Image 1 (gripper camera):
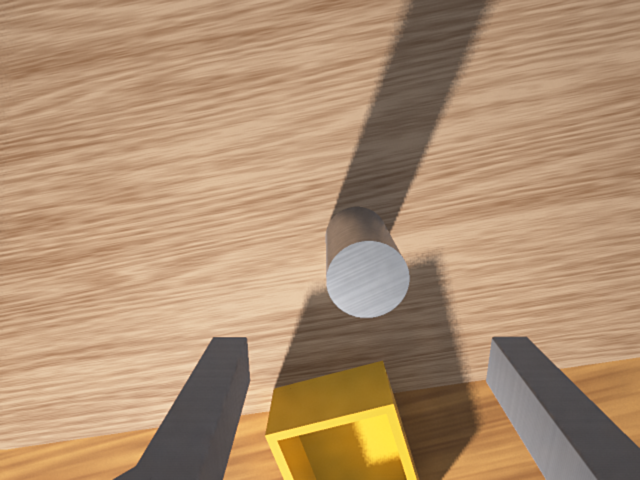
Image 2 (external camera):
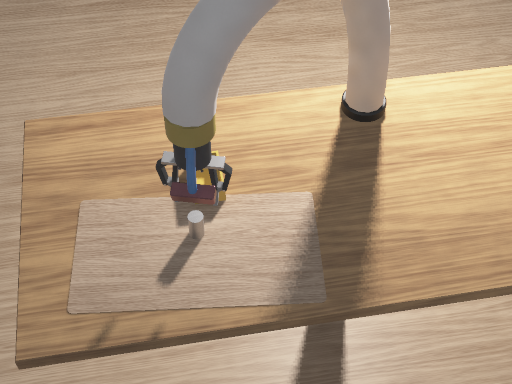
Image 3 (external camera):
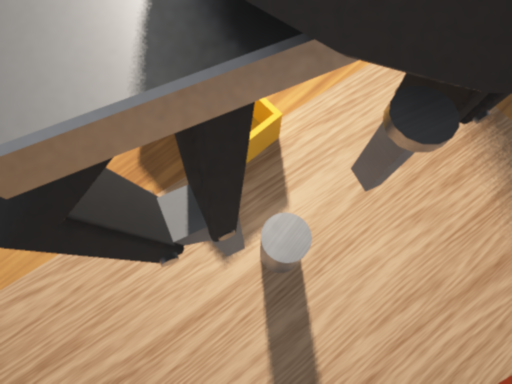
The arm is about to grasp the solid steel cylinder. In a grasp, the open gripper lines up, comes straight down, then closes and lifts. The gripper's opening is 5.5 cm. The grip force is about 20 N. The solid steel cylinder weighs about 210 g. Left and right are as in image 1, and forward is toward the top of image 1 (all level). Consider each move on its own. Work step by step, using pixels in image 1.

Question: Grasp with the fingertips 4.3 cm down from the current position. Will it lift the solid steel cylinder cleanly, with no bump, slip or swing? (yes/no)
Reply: Open fingertips: (272, 284) and (437, 283)
Their height above the table: 4.4 cm
Way in: clear.
The fingers overlap it by 0.4 cm from their tips.
Width at the pads: 2.6 cm
Once gripped, the pads press on it head-on.
Weight: about 210 g
Center of mass: (361, 255), 0.3 cm horizontally from the middle of where it's gripped
The pads can hold that.
Answer: yes

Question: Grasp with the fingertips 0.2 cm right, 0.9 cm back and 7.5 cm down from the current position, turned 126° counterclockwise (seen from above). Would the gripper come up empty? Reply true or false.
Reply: Open fingertips: (314, 219) and (390, 319)
Their height above the table: 1.2 cm
Way in: clear.
The fingers overlap it by 3.6 cm from their tips.
Width at the pads: 2.5 cm
Once gripped, the pads press on it about 10° from head-on.
Weight: about 210 g
Center of mass: (361, 255), 0.9 cm horizontally from the middle of where it's gripped
The pads can hold that.
Answer: false
